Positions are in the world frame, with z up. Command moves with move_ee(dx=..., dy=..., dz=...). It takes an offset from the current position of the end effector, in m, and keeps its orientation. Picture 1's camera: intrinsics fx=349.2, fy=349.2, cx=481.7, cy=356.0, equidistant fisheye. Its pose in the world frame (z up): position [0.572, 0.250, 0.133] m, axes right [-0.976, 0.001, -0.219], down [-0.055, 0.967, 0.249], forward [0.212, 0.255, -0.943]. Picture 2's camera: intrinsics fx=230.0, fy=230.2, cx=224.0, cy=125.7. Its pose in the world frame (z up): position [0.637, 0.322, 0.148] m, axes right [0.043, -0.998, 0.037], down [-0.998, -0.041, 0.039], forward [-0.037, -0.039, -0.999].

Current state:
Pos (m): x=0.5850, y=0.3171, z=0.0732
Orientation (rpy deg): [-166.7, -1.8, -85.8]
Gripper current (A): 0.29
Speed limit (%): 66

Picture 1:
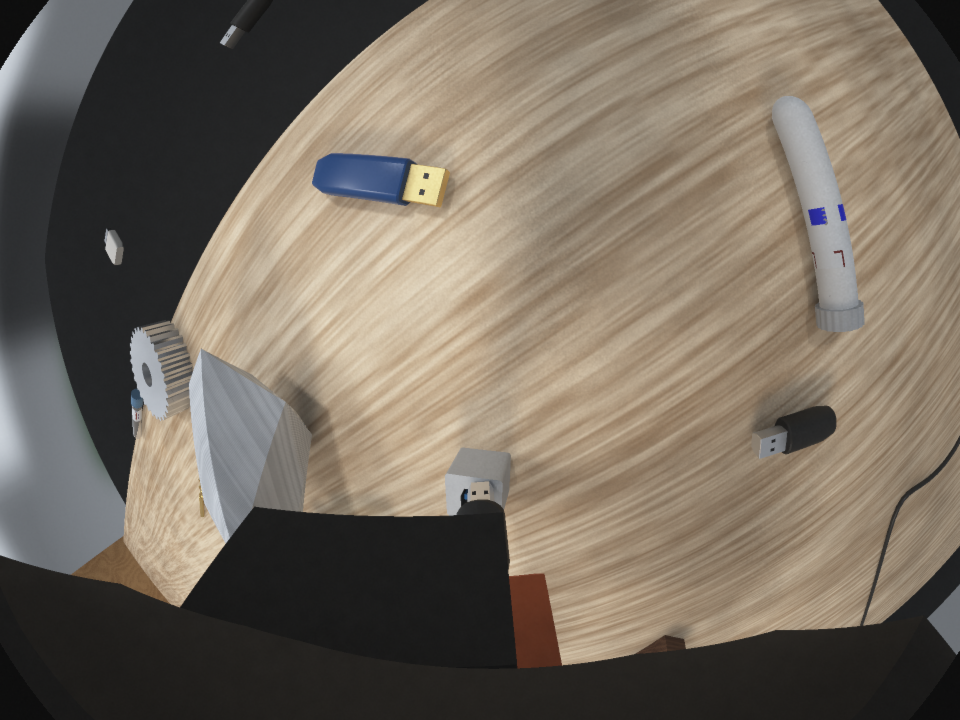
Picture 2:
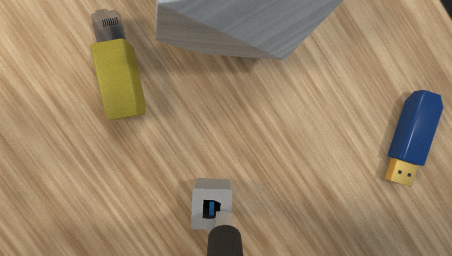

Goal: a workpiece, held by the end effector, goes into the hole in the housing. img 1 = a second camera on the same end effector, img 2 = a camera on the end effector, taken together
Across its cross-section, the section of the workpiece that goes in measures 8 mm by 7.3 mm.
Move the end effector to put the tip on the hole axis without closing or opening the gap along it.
move_ee(dx=0.0031, dy=0.0059, dz=0.0000)
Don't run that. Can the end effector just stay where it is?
move_ee(dx=0.0000, dy=0.0000, dz=0.0000)
